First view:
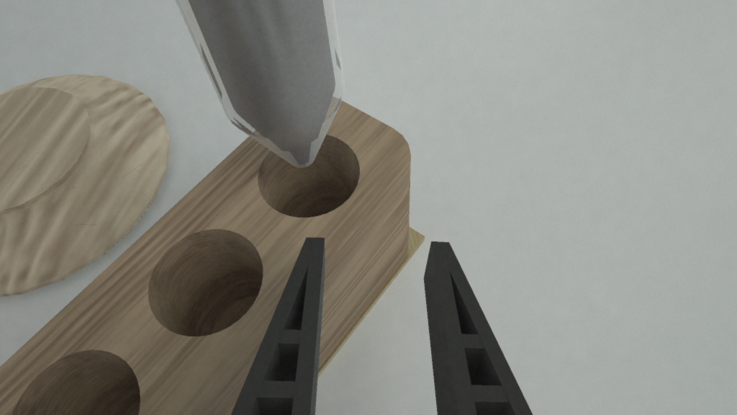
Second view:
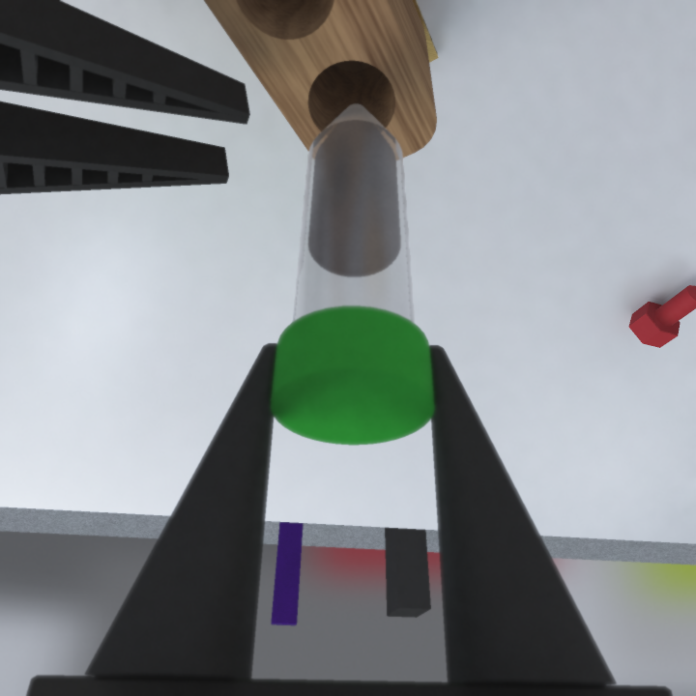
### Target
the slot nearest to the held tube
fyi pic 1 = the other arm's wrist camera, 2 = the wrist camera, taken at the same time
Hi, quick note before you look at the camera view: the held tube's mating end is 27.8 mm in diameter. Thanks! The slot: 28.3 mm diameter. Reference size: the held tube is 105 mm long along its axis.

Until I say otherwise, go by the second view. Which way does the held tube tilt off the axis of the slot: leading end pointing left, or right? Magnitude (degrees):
0°
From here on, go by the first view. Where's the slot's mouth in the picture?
(308, 173)
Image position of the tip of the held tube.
(302, 157)
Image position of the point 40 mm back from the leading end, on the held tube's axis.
(268, 35)
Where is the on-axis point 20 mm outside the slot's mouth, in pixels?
(295, 125)
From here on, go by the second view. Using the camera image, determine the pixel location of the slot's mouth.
(351, 104)
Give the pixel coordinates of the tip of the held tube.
(355, 114)
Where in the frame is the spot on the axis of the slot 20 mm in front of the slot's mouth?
(350, 142)
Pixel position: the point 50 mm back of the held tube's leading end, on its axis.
(354, 223)
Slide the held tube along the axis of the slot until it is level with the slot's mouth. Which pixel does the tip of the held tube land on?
(356, 103)
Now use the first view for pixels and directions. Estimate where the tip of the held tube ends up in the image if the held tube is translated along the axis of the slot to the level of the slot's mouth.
(305, 169)
